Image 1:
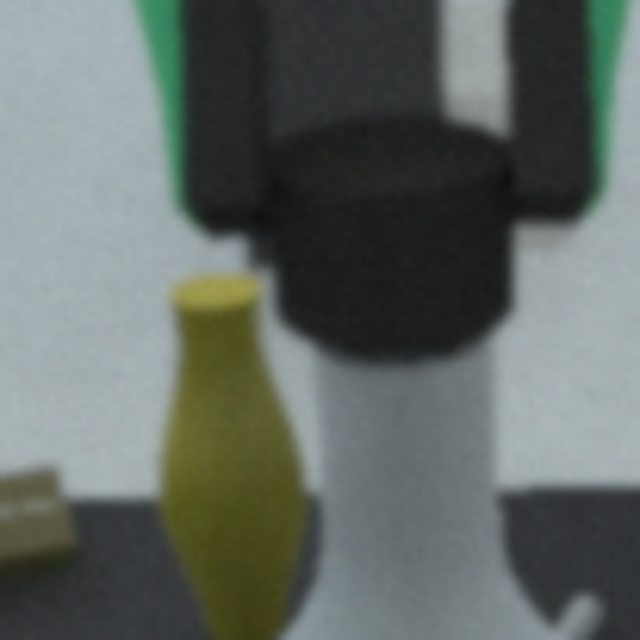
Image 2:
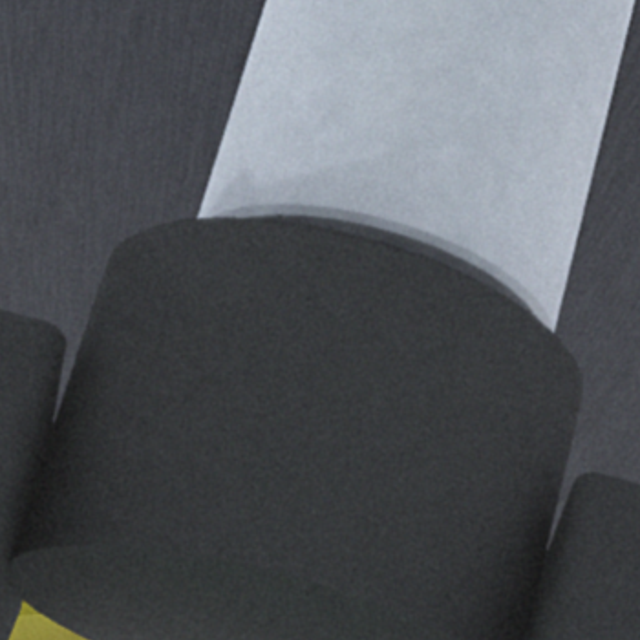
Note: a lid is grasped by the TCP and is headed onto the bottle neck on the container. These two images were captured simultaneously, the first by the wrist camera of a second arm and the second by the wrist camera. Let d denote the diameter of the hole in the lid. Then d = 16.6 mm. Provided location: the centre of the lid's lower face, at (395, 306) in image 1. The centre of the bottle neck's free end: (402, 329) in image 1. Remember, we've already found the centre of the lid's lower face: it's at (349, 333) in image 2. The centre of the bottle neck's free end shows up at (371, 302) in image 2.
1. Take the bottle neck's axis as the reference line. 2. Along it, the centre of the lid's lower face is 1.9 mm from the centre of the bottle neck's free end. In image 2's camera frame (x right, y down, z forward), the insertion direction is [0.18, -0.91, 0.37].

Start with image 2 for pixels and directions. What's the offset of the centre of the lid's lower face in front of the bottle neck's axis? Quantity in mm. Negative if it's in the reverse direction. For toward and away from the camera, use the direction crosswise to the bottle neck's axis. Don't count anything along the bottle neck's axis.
+0.6
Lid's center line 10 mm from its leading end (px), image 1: (391, 195)
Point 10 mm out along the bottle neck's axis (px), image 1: (398, 218)
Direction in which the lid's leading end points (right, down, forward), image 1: [0.01, 0.85, 0.53]
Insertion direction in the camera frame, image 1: [0.01, 0.85, 0.53]
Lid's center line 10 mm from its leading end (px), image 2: (287, 553)
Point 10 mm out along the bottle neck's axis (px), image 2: (311, 517)
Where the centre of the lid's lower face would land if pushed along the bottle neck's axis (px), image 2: (360, 293)
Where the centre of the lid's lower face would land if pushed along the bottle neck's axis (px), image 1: (396, 327)
